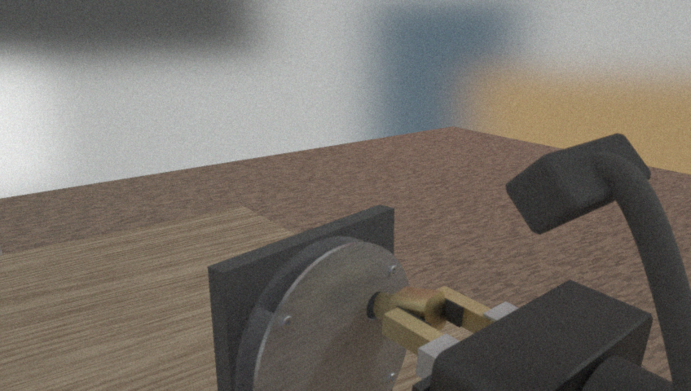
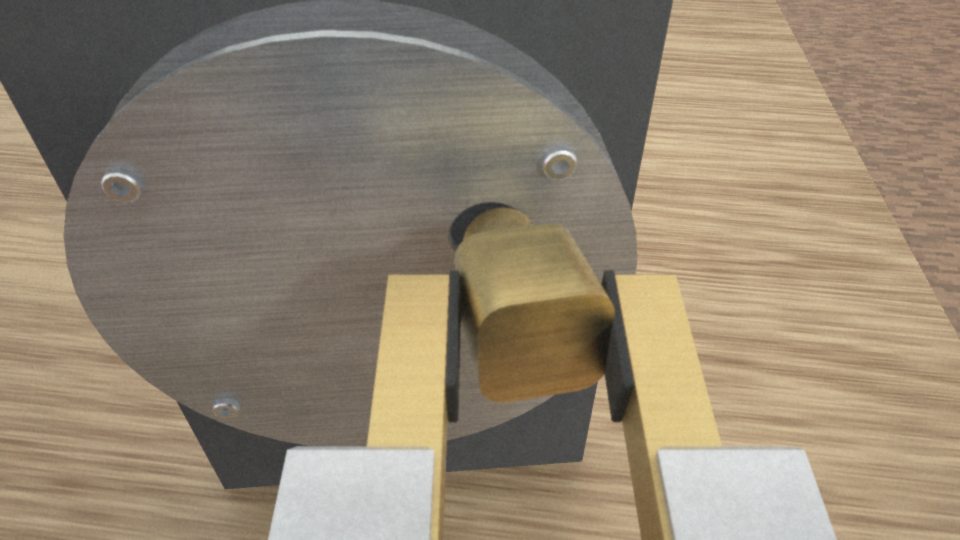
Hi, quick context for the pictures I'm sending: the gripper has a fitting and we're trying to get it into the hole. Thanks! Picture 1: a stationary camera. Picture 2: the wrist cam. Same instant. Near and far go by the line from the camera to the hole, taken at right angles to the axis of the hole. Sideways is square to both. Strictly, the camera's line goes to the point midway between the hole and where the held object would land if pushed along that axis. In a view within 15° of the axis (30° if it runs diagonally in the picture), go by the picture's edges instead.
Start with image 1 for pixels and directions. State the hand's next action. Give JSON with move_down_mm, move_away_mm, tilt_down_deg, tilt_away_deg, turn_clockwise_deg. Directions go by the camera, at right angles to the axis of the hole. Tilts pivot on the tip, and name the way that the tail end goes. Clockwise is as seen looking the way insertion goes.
{"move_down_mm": 1.2, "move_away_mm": -1.6, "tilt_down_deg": 10, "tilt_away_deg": -1, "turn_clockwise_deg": 0}
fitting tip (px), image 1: [380, 305]
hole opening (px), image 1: [376, 305]
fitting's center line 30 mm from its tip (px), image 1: [425, 312]
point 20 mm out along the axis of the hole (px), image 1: [403, 316]
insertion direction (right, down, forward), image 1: [-0.74, -0.19, 0.65]
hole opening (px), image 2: [488, 234]
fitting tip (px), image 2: [498, 237]
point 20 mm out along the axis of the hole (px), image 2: [497, 299]
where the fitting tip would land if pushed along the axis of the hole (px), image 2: [497, 233]
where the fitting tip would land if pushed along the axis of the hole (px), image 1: [378, 304]
